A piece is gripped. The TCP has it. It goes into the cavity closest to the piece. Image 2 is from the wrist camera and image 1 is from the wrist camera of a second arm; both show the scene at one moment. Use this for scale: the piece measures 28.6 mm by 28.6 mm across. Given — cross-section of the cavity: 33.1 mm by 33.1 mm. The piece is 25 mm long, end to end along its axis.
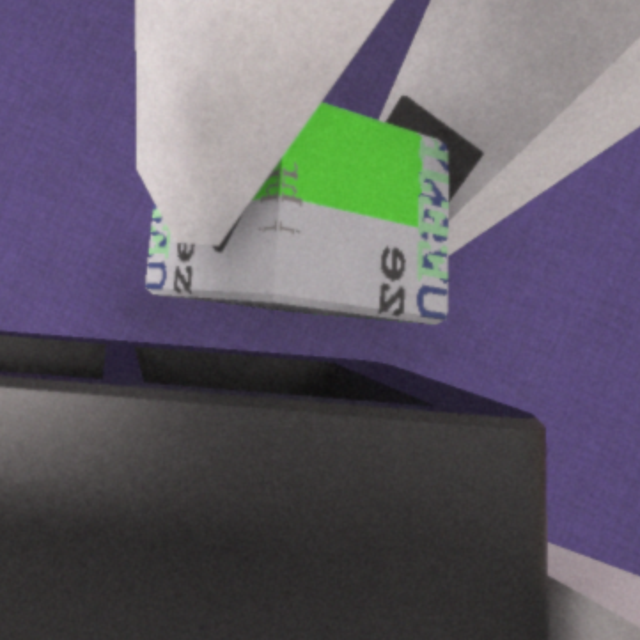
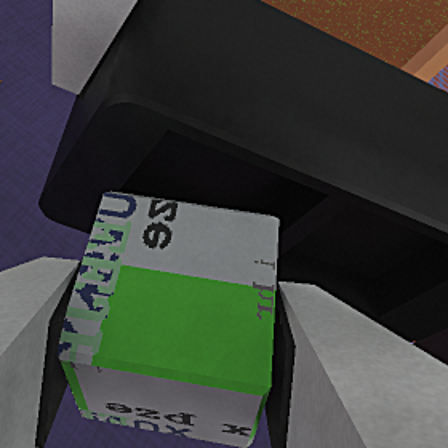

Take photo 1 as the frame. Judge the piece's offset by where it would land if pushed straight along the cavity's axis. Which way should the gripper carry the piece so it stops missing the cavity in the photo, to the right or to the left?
It should carry it to the left.
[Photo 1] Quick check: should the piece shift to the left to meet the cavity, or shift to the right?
It should shift to the left.
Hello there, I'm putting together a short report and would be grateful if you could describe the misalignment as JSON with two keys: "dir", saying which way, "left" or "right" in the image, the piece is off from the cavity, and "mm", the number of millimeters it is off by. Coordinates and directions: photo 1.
{"dir": "right", "mm": 3.3}
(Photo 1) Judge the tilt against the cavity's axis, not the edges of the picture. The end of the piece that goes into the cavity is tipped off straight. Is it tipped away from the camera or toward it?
toward
